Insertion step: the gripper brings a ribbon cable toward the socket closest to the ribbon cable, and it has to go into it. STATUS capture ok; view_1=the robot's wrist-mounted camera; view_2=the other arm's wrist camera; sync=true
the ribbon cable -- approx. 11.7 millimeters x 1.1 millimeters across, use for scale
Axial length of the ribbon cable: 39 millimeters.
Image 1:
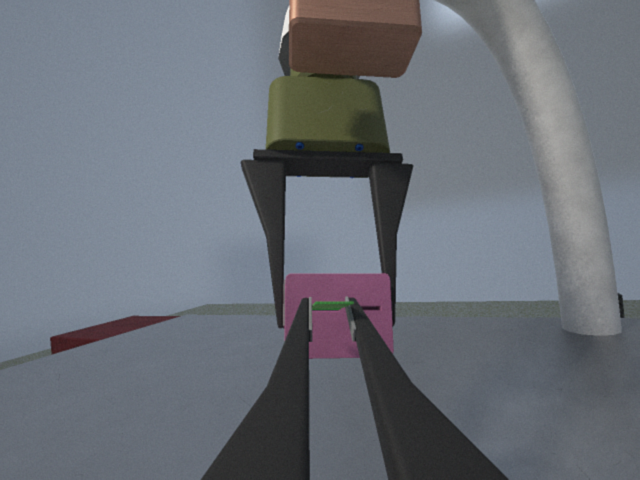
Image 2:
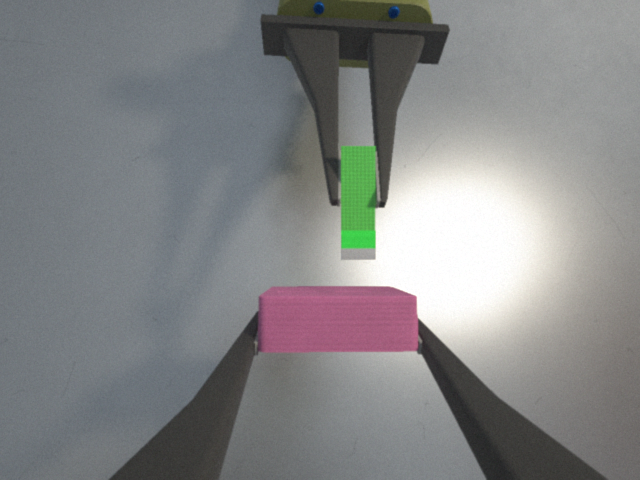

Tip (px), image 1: x=323, y=309
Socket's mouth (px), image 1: x=324, y=308
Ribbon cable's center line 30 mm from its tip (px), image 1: x=331, y=304
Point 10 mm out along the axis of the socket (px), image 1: x=327, y=308
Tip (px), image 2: x=358, y=260
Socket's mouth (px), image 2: x=354, y=291
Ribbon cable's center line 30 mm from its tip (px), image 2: x=358, y=172
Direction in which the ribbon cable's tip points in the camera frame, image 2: [0.00, 1.00, -0.02]
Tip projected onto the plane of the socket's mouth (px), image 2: x=358, y=291
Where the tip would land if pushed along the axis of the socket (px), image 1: x=321, y=309
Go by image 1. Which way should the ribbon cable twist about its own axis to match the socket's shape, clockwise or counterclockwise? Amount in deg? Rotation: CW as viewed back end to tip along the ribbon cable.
0°
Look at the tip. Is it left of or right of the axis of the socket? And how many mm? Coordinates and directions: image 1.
Left, 2 mm
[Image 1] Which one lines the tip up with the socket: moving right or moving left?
Right
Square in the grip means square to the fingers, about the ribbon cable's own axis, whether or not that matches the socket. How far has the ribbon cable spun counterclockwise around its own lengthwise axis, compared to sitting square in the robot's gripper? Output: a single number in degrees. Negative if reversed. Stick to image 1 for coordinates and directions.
0
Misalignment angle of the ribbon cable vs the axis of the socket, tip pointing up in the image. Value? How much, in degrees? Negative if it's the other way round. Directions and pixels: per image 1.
-2
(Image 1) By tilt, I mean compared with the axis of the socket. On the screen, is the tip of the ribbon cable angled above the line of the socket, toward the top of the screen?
No
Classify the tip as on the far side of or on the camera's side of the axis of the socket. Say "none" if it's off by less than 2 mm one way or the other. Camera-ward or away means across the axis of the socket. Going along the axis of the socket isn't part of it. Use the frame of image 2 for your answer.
none
